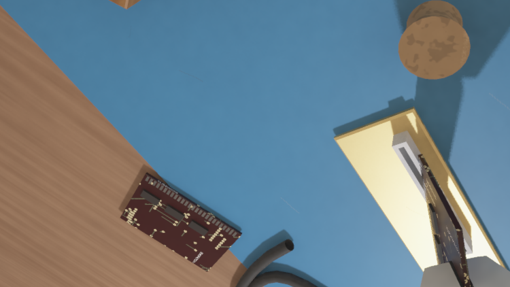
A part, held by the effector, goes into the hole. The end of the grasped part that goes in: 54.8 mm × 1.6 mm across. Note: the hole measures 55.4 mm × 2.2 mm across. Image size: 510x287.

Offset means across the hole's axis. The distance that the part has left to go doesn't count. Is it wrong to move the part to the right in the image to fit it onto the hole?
No
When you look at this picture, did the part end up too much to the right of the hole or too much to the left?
left
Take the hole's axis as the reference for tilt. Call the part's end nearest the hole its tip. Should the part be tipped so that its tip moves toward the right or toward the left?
Its tip should move toward the right.
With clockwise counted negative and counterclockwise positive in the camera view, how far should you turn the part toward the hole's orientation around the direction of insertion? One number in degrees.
+17.3°
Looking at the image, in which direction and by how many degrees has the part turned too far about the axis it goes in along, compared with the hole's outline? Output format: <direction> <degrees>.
clockwise 17.3
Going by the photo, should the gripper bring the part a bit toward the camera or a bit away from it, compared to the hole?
A bit toward the camera, 4.2 mm.
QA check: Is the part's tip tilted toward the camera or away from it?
The tip is tilted 7.1° away from the camera.
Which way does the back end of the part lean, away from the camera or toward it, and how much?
Toward the camera, 7.1 degrees.
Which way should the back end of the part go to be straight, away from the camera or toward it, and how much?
Away from the camera, 7.1 degrees.
